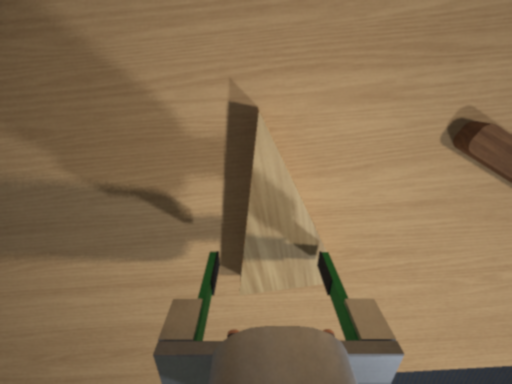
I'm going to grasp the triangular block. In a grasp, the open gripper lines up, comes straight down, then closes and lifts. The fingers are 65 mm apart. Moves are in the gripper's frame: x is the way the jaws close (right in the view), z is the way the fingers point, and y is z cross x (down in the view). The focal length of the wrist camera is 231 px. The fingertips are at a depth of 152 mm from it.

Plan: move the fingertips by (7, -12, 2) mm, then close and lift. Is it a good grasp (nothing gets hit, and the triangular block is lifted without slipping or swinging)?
No.
